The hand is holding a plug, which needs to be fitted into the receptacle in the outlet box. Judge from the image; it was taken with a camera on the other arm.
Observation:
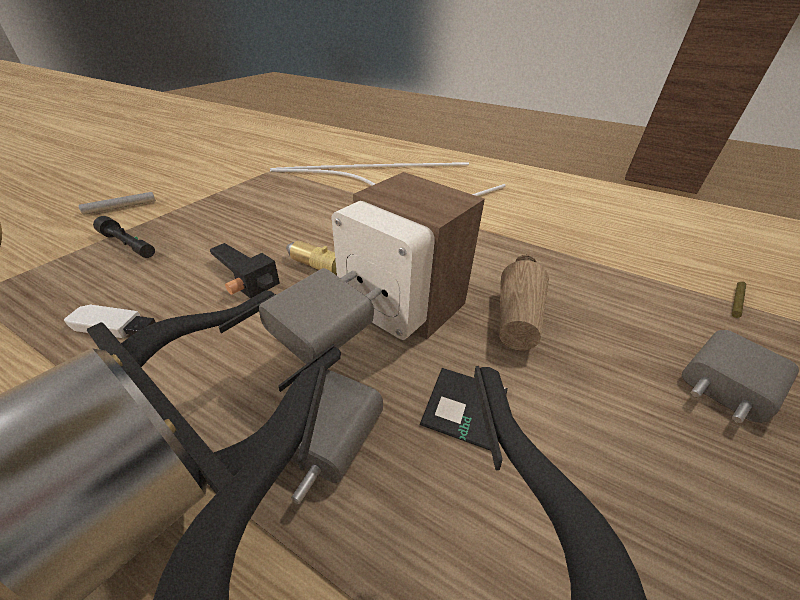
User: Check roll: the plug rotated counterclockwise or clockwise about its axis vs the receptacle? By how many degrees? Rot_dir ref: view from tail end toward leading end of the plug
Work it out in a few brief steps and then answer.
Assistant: Across its leading end, its midline runs from (351, 271) to (382, 292)
Matched to the receptacle, that would run from (351, 273) to (382, 290)
So it's rolled about 8° clockwise
Answer: Clockwise, 8°
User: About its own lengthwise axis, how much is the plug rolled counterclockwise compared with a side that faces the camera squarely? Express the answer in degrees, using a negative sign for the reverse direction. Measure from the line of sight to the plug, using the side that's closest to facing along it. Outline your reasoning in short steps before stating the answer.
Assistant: Across its leading end, its midline runs from (351, 271) to (382, 292)
Square to the camera, that would run from (355, 264) to (378, 298)
So it's rolled about 34° counterclockwise
Answer: 34
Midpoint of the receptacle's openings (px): (372, 286)
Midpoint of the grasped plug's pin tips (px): (366, 281)
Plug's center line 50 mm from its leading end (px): (296, 328)
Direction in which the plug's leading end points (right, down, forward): [0.62, -0.49, 0.61]
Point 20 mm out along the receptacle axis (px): (346, 303)
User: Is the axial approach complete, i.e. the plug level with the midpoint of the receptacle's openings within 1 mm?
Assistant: Yes
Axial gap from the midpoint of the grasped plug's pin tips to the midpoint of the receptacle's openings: 0.2 mm
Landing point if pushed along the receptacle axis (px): (366, 281)
